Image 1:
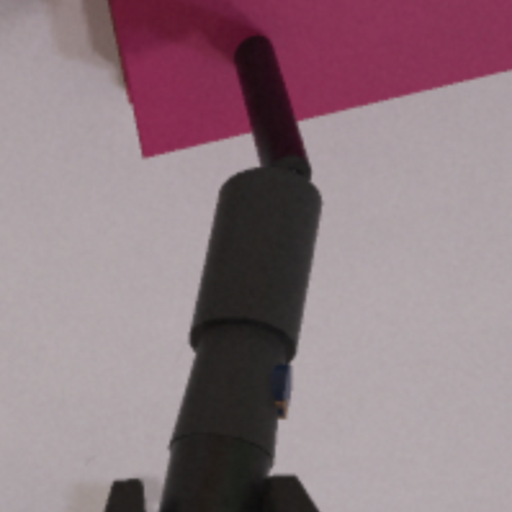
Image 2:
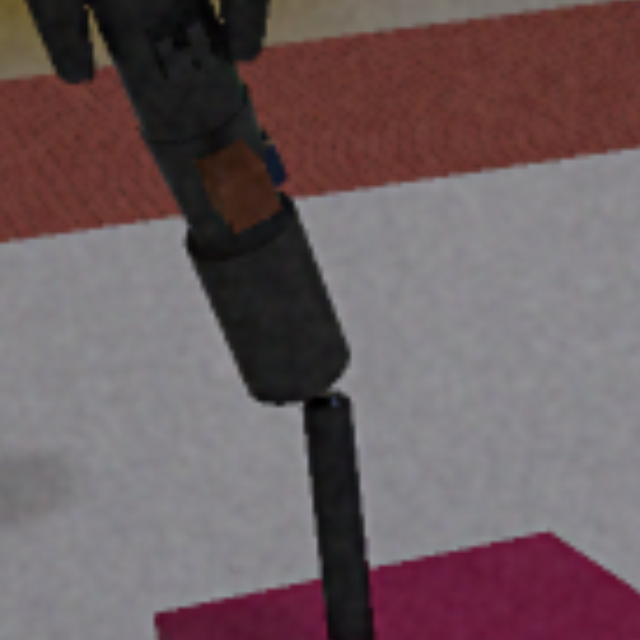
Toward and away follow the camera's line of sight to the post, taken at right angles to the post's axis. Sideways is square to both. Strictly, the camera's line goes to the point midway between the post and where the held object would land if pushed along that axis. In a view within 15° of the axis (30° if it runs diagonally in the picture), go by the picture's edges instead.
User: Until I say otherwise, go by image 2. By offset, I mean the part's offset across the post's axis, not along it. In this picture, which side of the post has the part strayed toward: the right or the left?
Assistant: It has strayed toward the left.
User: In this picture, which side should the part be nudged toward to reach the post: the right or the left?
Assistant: It should be nudged toward the right.
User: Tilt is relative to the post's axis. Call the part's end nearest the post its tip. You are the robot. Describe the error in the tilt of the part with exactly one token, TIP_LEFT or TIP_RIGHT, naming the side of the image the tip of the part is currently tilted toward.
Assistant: TIP_RIGHT
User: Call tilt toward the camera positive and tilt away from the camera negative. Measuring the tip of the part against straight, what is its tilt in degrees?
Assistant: -22°
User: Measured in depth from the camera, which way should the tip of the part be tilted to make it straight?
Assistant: Toward the camera
